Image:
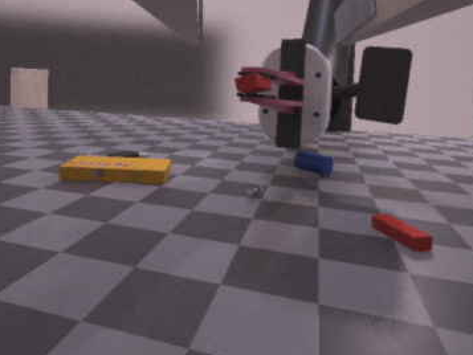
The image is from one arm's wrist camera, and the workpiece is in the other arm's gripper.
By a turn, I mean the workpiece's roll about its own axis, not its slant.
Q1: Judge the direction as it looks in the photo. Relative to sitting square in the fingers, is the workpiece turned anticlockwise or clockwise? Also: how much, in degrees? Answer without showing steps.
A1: 17° anticlockwise
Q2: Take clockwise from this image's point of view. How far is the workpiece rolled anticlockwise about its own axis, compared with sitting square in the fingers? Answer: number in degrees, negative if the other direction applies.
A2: +17
